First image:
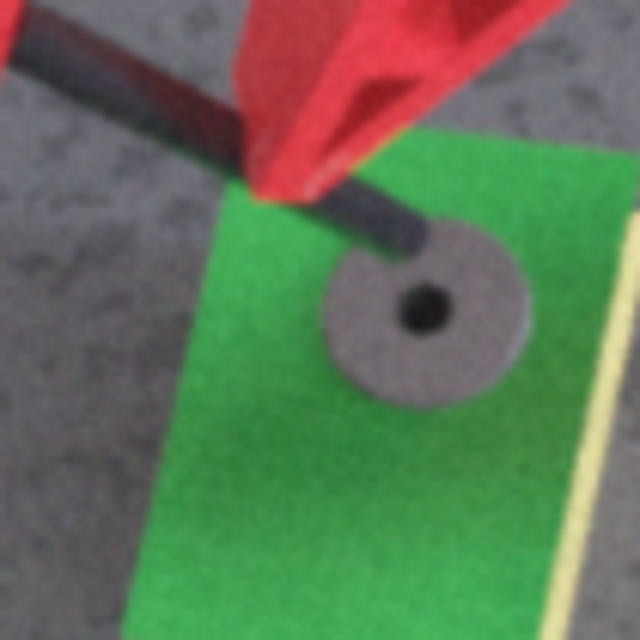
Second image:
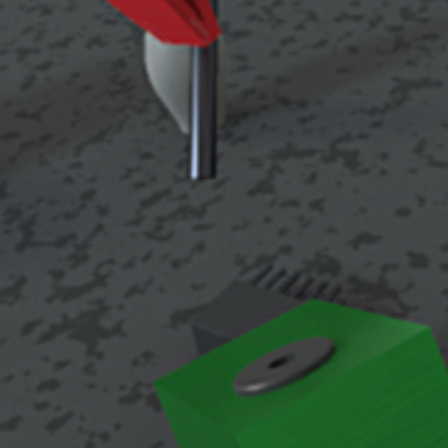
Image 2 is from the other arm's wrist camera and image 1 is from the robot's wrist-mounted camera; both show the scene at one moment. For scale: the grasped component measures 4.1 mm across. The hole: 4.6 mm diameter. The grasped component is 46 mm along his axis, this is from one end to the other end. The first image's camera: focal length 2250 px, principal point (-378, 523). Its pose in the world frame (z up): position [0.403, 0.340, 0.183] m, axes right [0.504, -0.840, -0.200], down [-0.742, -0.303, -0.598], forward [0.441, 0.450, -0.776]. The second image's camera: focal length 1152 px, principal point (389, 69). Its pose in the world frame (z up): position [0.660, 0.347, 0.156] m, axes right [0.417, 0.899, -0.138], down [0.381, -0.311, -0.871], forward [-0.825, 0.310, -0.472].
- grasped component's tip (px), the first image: (402, 235)
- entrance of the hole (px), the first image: (423, 309)
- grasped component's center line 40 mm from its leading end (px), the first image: (60, 54)
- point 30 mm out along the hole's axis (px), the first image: (413, 190)
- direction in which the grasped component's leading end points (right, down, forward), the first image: [0.72, 0.17, 0.68]
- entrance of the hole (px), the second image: (281, 361)
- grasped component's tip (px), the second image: (202, 178)
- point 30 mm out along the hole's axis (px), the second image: (205, 175)
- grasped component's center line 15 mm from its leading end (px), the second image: (203, 79)
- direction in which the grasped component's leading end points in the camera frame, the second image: [0.02, 0.98, -0.19]
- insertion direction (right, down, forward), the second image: [0.37, 0.93, 0.07]
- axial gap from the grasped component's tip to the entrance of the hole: 29.5 mm
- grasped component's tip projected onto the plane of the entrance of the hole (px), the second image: (275, 358)
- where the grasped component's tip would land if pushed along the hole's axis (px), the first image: (413, 346)

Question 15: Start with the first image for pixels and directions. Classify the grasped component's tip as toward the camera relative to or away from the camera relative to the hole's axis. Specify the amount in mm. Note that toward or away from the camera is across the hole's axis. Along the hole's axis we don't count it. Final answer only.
toward, 3.0 mm

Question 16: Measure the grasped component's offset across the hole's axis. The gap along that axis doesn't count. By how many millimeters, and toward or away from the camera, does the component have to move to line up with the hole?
3.0 mm away from the camera.

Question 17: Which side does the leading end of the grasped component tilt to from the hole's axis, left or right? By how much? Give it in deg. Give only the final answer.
right, 25°

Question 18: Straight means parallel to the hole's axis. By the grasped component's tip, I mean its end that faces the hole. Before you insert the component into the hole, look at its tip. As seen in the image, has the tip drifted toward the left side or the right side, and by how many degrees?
The right side, 25 degrees

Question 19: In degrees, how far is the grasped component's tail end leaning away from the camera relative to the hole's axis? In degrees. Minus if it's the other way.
3
